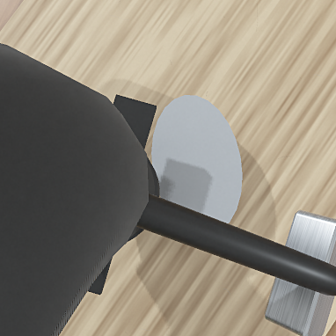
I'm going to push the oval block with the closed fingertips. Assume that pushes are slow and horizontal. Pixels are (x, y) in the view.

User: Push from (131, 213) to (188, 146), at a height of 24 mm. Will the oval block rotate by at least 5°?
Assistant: Yes
